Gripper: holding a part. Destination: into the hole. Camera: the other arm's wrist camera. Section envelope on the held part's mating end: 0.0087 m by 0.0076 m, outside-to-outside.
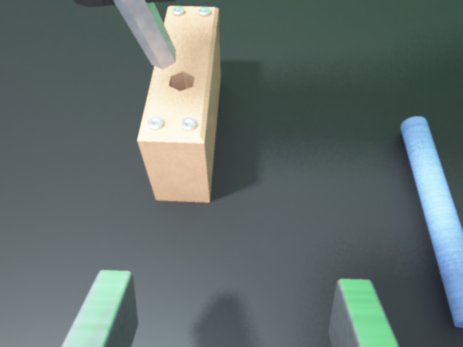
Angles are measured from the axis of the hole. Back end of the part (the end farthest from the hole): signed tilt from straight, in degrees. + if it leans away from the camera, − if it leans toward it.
-14.3°
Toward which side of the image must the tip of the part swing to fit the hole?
Left
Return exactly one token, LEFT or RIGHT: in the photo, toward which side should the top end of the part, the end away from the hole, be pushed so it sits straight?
RIGHT
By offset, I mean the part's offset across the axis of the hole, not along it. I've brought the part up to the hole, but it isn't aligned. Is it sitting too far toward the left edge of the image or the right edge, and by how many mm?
The left edge, 4 mm
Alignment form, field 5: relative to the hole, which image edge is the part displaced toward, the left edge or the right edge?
Left edge
